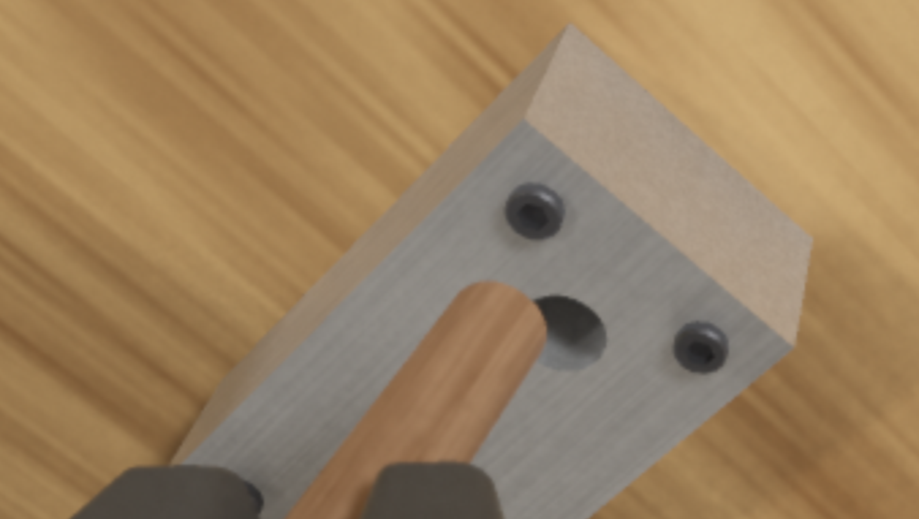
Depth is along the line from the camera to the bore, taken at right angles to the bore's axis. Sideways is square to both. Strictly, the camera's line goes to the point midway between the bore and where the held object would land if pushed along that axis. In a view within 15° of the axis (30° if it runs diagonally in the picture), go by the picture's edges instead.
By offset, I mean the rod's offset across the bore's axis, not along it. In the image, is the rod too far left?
Yes

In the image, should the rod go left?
No

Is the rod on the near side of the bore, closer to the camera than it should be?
Yes

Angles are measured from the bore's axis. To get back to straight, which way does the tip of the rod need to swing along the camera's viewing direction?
Toward the camera

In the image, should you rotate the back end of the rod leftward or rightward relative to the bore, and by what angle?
Rightward, 7°
